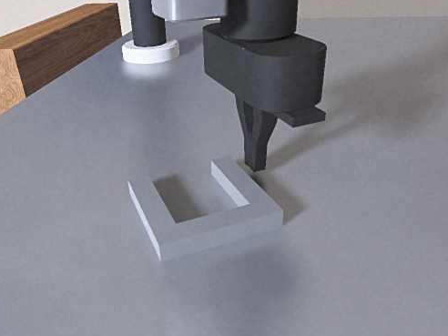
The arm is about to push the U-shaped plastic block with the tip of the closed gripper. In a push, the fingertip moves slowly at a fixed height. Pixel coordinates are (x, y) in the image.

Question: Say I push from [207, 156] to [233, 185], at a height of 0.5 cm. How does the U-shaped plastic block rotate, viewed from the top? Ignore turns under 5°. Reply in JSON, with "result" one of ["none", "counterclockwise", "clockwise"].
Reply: {"result": "clockwise"}
